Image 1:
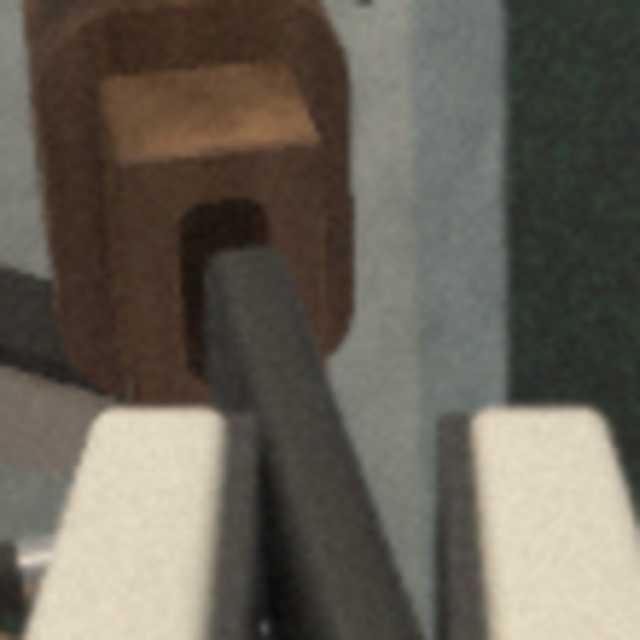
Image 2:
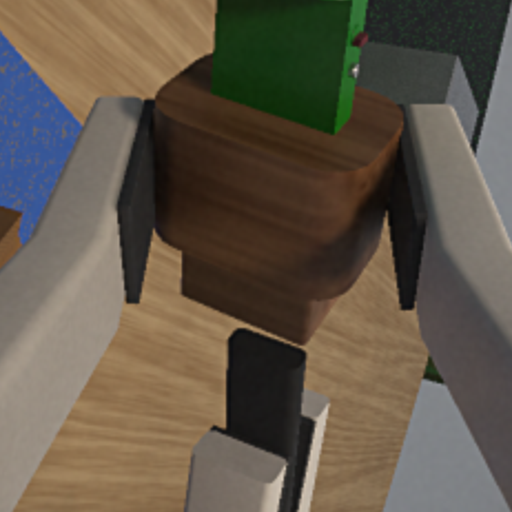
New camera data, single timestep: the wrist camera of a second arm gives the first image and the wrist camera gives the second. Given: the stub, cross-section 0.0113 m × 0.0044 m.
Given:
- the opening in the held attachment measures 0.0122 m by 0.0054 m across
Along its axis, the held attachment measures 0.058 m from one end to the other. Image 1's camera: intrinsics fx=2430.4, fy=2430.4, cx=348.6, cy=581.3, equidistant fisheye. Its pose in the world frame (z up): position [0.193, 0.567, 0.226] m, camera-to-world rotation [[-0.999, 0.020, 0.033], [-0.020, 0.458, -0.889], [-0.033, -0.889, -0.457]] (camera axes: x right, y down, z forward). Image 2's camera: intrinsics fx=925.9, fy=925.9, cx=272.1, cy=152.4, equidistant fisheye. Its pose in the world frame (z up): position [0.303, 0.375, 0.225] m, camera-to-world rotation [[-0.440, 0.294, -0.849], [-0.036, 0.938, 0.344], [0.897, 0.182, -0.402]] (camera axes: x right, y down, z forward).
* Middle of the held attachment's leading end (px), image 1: (227, 293)
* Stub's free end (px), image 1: (247, 342)
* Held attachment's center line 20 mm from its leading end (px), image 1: (185, 148)
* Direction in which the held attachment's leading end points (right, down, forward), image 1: [0.18, 0.57, -0.80]
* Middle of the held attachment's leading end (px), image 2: (260, 296)
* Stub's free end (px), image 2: (266, 348)
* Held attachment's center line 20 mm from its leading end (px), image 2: (272, 175)
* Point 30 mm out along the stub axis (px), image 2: (277, 171)
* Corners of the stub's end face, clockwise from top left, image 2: (237, 325), (310, 351), (297, 371), (223, 344)
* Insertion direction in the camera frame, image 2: [-0.05, 0.84, 0.55]
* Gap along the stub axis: 9 mm
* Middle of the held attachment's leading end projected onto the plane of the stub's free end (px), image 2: (257, 344)
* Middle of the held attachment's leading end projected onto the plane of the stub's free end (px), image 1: (250, 365)
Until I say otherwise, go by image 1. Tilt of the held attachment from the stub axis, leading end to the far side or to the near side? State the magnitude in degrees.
Far side, 2 degrees
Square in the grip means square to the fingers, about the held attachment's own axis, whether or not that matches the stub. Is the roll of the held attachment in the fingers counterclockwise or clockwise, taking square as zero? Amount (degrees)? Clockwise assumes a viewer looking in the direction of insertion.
Clockwise, 26 degrees
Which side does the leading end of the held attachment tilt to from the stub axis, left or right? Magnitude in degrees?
Left, 1 degree
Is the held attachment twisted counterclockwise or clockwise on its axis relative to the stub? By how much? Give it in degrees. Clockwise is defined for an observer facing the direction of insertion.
Clockwise, 2 degrees
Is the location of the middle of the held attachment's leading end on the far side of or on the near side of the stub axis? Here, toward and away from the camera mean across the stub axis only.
Far side
